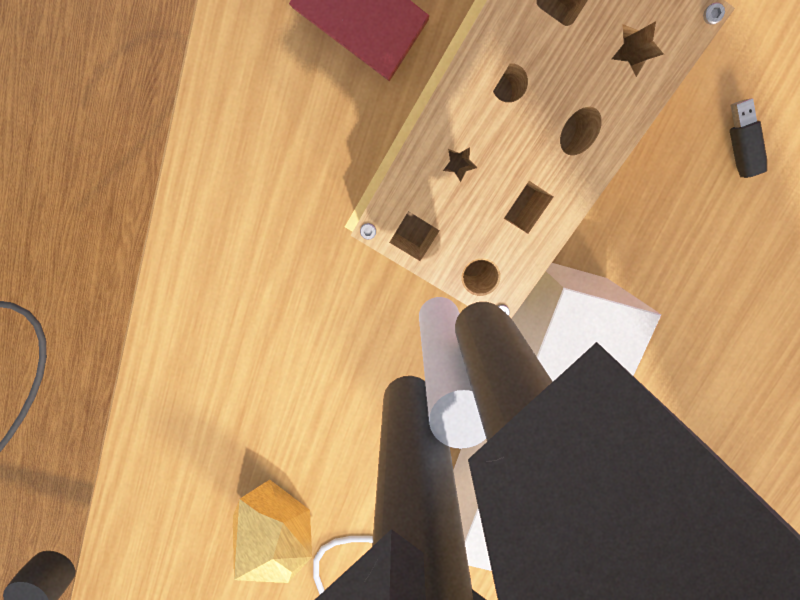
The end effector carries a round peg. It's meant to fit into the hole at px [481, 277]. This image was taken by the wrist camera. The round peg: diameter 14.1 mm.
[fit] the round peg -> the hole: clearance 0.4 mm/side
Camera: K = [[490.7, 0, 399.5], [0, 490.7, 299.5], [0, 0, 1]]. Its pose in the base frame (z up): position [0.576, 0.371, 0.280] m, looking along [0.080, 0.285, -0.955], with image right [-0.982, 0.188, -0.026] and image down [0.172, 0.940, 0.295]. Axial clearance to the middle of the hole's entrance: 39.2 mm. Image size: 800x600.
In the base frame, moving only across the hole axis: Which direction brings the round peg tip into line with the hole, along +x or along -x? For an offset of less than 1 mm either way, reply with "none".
-x
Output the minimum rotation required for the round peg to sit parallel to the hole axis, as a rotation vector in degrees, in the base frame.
[0, 1, 0]
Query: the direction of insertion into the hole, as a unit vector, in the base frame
[0.00, 0.00, -1.00]
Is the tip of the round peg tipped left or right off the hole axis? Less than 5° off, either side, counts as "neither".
neither
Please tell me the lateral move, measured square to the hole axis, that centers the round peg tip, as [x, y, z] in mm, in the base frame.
[-20.0, -0.3, 0.0]
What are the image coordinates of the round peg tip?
(439, 316)
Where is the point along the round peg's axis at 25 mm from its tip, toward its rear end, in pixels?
(444, 343)
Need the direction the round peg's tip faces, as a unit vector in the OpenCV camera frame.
[0.00, -0.29, 0.96]
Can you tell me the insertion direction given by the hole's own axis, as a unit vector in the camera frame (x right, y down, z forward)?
[0.03, -0.29, 0.96]
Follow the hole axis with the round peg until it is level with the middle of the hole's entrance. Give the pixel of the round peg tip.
(434, 286)
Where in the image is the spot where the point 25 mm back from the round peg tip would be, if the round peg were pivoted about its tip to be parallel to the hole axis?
(443, 343)
